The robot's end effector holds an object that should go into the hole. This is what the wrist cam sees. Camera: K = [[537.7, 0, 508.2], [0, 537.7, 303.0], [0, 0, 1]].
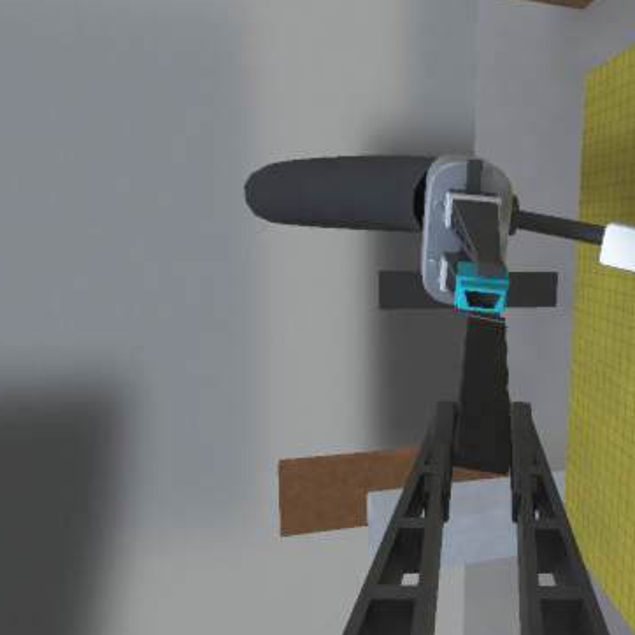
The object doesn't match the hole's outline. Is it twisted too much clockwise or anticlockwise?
clockwise

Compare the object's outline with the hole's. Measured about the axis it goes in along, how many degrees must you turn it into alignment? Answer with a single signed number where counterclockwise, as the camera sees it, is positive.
+6 degrees

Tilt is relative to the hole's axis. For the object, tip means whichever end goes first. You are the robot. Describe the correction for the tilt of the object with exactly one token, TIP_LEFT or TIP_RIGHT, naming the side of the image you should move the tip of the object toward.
TIP_LEFT

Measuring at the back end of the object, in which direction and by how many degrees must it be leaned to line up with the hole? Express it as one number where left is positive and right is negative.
-2°

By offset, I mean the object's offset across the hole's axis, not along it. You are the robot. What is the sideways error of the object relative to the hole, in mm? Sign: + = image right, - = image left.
+1.0 mm

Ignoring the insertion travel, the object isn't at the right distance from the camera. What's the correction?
Move it farther from the camera.

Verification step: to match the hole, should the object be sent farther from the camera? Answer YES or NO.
YES
